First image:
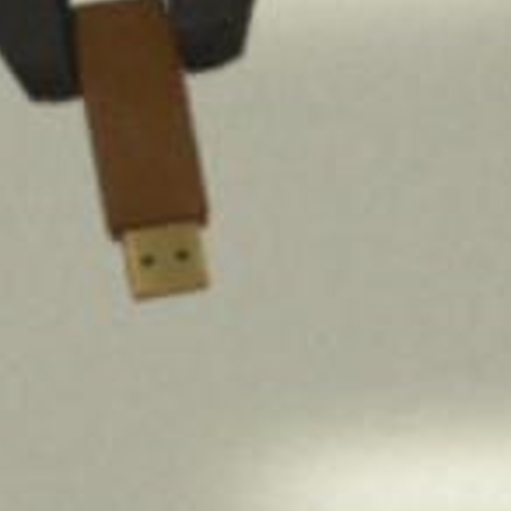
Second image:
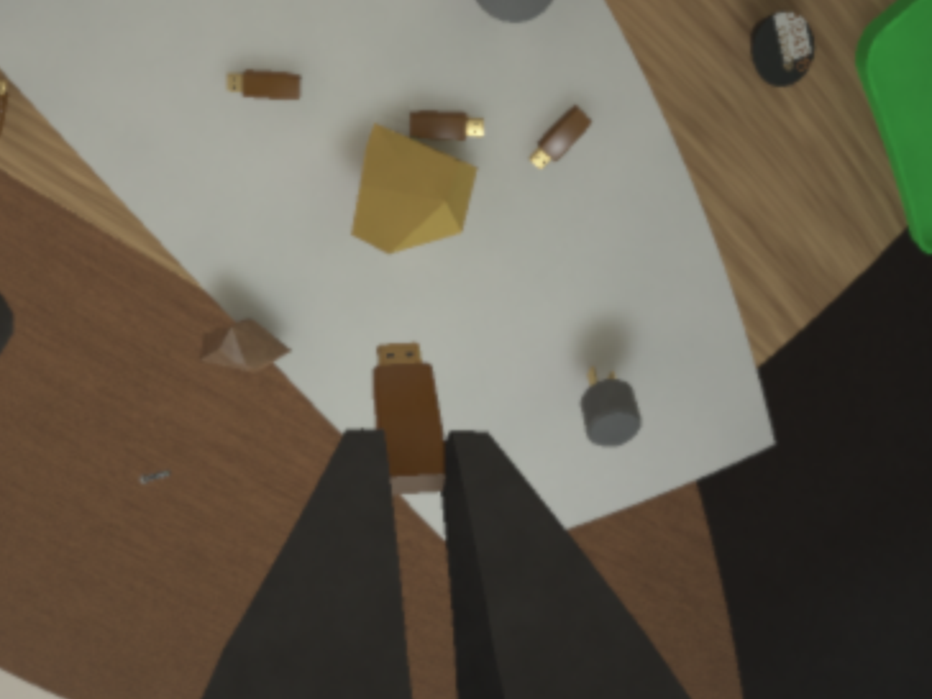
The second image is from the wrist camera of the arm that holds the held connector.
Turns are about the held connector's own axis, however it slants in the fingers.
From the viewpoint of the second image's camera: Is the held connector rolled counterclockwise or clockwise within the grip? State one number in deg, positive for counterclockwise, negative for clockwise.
7.2

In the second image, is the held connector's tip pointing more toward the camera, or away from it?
Away

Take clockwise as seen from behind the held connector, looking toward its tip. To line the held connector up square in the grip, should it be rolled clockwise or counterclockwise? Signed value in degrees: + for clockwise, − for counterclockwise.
7.2
